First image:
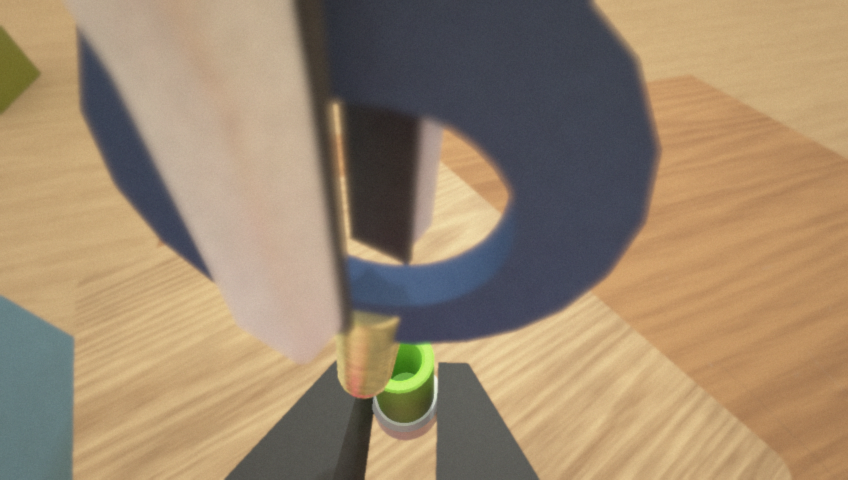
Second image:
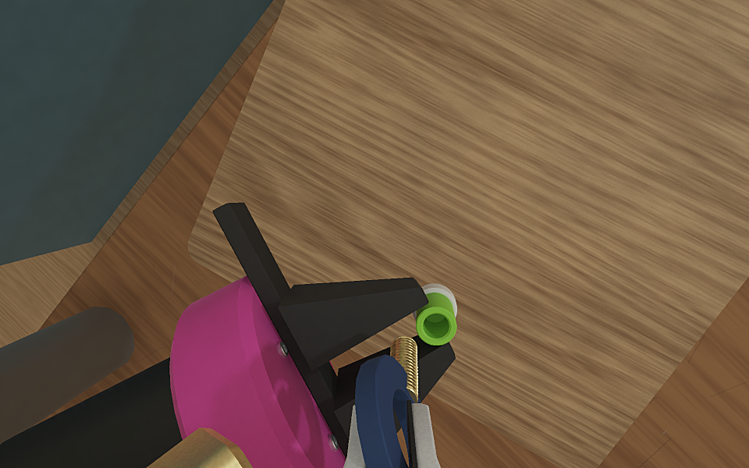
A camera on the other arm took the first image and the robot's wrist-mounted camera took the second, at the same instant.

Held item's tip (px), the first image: (365, 371)
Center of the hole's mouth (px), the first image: (400, 358)
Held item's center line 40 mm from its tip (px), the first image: (389, 138)
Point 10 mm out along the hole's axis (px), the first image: (396, 331)
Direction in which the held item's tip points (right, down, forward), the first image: [-0.18, 0.64, 0.75]
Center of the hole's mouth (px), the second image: (436, 326)
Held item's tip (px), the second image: (404, 346)
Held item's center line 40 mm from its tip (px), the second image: (400, 460)
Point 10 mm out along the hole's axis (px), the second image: (437, 338)
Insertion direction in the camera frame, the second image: [0.11, -0.15, 0.98]
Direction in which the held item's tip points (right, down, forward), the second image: [0.08, -0.35, 0.93]
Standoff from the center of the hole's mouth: 14.2 mm
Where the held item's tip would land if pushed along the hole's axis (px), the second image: (405, 328)
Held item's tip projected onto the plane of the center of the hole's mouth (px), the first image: (376, 407)

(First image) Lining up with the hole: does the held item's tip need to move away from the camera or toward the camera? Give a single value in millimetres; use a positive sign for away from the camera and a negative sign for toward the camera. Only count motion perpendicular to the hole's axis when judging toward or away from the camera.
+7.7

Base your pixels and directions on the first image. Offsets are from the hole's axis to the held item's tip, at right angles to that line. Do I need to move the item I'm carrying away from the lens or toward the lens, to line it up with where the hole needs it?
I need to move it away from the lens.

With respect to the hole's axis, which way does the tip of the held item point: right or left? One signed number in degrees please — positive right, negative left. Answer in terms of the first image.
-9

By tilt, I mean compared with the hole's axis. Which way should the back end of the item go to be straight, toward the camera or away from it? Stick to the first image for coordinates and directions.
Away from the camera, by 7°.

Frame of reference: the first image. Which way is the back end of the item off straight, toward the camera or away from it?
Toward the camera, by 7°.
